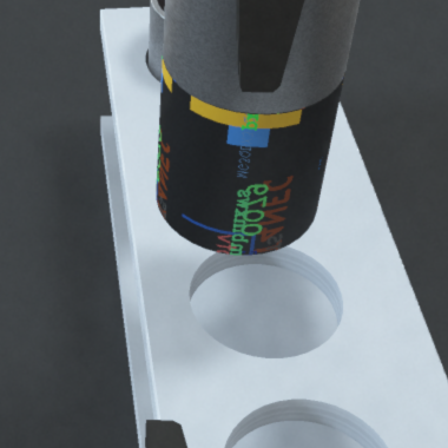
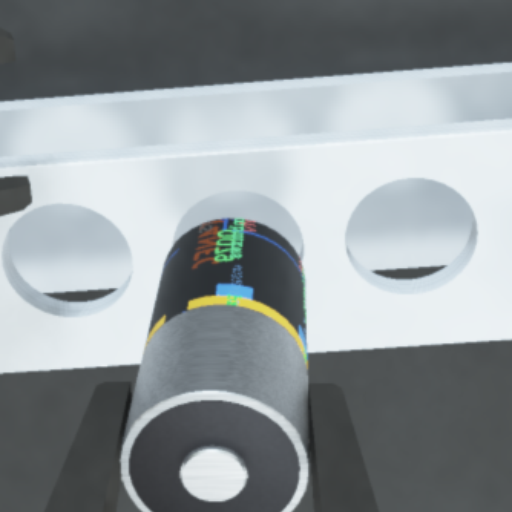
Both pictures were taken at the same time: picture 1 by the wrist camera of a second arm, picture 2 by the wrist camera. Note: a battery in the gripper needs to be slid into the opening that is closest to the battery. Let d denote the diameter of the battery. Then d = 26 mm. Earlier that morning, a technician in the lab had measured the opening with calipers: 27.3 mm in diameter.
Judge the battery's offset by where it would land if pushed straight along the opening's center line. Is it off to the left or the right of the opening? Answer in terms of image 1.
left

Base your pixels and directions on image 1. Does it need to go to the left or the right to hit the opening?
right

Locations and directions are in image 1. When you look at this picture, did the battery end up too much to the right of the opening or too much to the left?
left

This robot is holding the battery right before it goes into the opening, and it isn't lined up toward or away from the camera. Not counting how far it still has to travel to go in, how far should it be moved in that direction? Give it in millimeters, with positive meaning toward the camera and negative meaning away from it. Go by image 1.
-1.5 mm
